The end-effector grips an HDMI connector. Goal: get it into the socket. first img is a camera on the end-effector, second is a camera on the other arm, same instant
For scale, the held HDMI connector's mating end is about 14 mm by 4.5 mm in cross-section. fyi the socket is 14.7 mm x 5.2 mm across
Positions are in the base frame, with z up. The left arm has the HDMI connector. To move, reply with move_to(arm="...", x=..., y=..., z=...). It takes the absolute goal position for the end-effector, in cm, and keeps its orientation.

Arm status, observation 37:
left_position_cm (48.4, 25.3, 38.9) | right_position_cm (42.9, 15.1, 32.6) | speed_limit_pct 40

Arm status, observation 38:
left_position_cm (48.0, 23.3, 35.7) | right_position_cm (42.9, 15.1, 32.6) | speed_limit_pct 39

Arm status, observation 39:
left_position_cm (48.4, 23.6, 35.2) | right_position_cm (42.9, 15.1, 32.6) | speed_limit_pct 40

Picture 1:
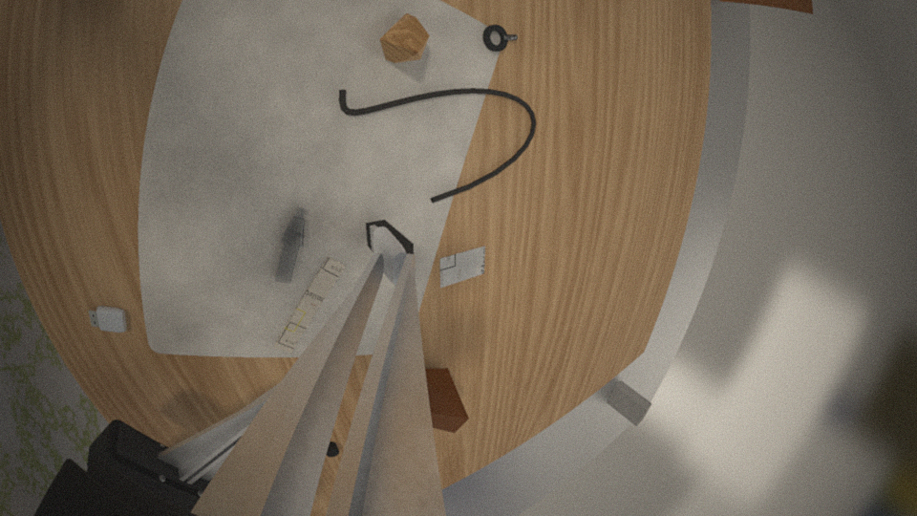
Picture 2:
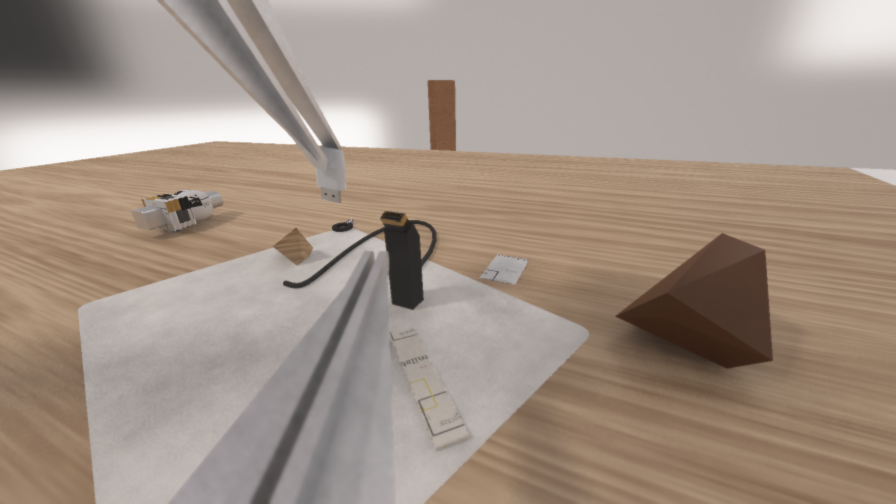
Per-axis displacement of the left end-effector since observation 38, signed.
(0.4, 0.3, -0.5)
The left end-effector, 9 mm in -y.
move_to(arm="left", x=48.4, y=22.7, z=35.2)
